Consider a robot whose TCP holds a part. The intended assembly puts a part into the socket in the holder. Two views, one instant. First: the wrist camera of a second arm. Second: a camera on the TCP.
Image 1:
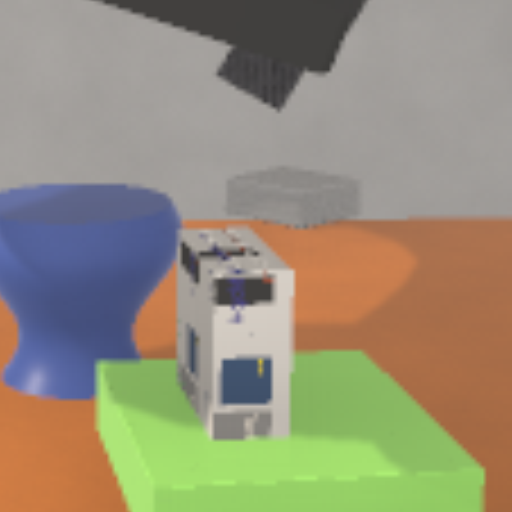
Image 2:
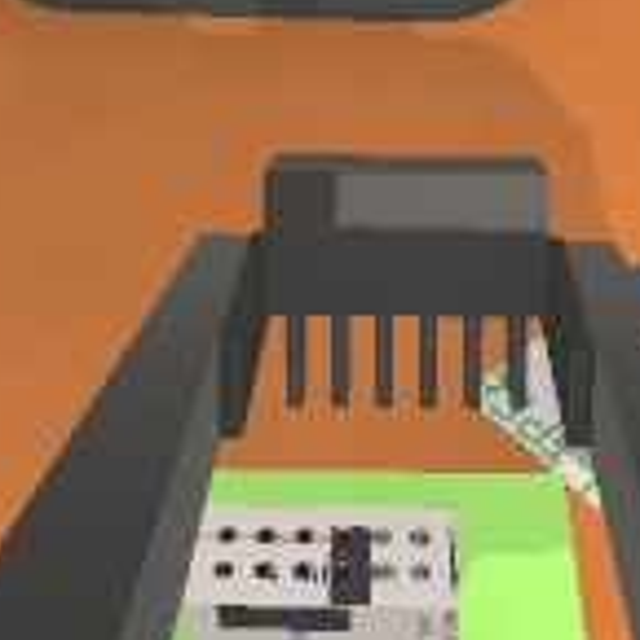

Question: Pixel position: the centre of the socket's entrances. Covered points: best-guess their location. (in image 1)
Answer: [232, 248]
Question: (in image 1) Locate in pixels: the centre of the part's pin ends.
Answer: [246, 92]
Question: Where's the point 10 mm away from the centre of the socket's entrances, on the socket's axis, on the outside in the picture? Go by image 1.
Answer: [233, 197]
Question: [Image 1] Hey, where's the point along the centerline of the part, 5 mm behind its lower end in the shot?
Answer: [261, 67]
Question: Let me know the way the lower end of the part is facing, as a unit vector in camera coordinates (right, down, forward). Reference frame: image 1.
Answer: [-0.49, 0.85, 0.22]
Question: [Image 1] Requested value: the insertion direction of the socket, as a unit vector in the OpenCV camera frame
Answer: [0.03, 0.96, 0.29]
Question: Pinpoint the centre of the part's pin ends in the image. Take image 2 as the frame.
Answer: [406, 398]
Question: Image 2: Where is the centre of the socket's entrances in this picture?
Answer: [323, 551]
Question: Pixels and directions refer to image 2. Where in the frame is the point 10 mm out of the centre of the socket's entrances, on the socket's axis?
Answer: [321, 505]
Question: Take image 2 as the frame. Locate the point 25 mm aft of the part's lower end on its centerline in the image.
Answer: [405, 186]
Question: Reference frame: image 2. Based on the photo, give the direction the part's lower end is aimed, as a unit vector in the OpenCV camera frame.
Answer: [0.00, 1.00, 0.08]
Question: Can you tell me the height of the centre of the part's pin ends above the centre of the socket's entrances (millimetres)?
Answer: 31 mm
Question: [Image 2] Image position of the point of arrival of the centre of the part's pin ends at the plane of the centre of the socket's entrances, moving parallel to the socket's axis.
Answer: [402, 555]
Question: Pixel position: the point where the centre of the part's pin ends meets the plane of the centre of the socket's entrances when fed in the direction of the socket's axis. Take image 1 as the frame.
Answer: [242, 261]
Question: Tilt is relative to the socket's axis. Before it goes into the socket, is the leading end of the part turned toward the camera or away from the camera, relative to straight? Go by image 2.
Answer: toward
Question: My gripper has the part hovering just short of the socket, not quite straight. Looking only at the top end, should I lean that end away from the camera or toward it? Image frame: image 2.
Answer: Toward the camera.
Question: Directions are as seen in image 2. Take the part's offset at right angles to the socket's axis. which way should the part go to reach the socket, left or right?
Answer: left
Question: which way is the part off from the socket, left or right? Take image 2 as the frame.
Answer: right
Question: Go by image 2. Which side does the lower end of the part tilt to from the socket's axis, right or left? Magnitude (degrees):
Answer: 0 degrees
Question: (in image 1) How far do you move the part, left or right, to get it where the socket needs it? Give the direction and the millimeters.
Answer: 2 mm left
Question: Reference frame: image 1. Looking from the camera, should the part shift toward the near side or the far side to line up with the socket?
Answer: Far side
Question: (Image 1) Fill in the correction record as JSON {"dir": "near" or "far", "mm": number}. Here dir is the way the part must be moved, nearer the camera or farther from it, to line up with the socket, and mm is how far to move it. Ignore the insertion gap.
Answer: {"dir": "far", "mm": 10}
